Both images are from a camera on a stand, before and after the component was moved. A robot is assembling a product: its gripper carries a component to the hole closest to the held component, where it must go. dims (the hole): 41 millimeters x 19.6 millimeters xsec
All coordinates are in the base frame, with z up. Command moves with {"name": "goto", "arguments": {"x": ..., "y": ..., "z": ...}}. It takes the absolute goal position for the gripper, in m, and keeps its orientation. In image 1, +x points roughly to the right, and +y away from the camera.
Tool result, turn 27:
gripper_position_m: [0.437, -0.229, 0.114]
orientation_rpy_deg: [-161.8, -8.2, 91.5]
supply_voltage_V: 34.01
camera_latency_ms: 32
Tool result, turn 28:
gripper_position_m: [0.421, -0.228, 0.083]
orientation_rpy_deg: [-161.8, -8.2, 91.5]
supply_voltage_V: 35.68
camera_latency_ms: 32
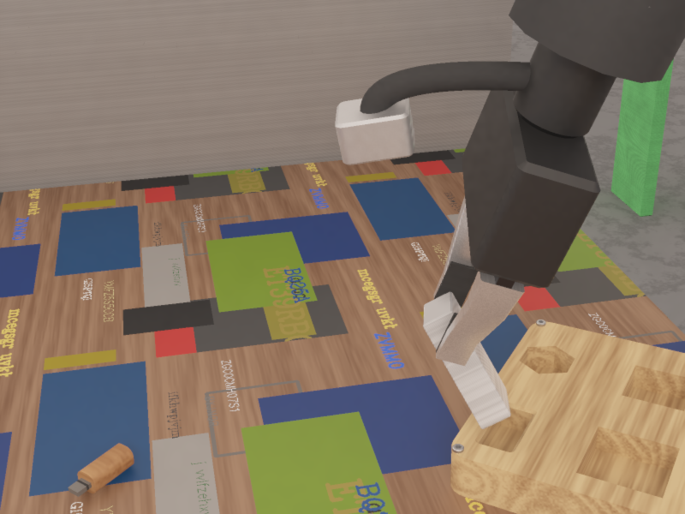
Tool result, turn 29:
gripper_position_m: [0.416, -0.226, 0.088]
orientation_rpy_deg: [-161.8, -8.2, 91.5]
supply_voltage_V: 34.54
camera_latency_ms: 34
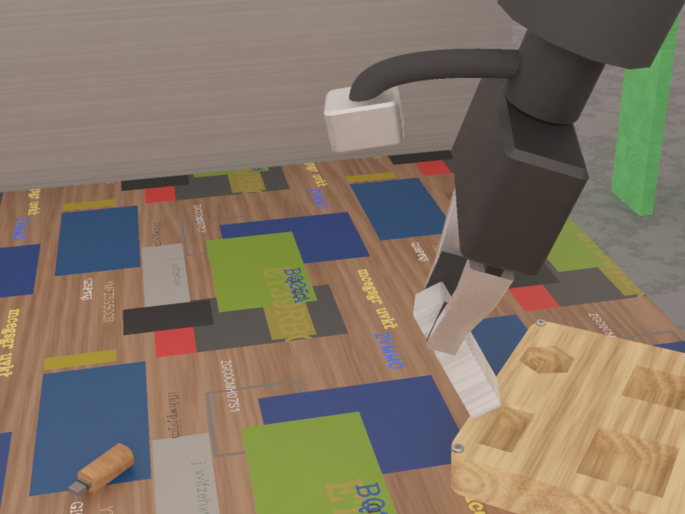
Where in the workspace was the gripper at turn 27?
[0.437, -0.229, 0.114]
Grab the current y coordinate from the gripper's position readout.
-0.226 m
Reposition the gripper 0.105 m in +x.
{"name": "goto", "arguments": {"x": 0.521, "y": -0.226, "z": 0.088}}
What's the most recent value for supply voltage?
34.54 V
